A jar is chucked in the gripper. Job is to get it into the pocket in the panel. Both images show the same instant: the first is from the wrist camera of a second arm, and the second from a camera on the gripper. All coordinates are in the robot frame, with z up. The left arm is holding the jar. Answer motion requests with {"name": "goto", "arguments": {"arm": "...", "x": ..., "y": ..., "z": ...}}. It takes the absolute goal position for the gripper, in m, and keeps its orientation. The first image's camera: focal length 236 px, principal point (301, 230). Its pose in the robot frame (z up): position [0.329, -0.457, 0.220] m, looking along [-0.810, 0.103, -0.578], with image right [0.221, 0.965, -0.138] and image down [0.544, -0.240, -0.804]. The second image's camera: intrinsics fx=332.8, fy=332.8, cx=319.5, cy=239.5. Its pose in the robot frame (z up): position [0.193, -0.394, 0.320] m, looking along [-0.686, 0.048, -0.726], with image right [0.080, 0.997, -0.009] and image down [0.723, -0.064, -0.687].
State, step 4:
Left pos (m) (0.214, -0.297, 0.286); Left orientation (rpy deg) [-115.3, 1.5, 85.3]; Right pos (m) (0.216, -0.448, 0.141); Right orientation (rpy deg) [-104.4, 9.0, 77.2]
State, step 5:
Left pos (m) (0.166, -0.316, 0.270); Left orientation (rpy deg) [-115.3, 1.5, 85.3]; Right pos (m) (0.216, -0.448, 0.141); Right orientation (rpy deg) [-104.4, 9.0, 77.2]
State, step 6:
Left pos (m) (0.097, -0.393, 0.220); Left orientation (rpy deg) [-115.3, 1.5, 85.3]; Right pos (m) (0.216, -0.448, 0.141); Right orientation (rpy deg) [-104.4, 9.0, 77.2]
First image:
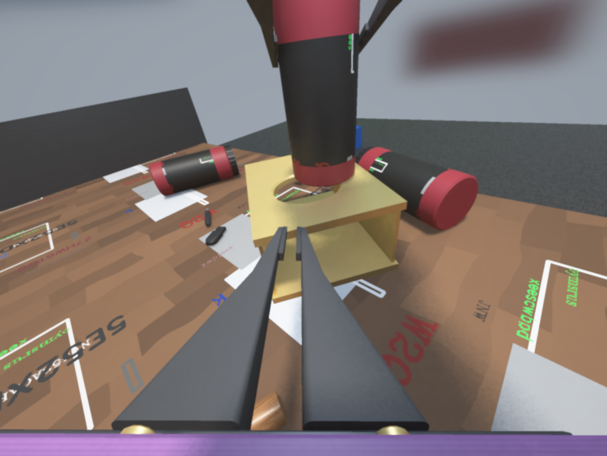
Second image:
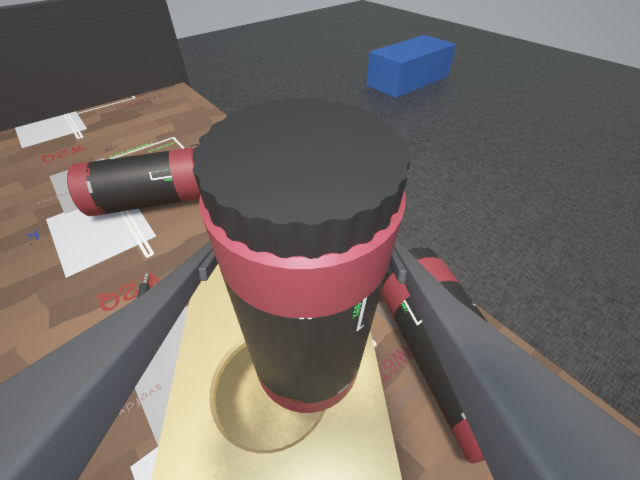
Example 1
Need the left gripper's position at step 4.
(0.214, -0.297, 0.286)
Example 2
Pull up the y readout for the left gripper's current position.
-0.393 m
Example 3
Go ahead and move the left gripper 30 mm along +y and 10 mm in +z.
{"name": "goto", "arguments": {"arm": "left", "x": 0.097, "y": -0.363, "z": 0.230}}
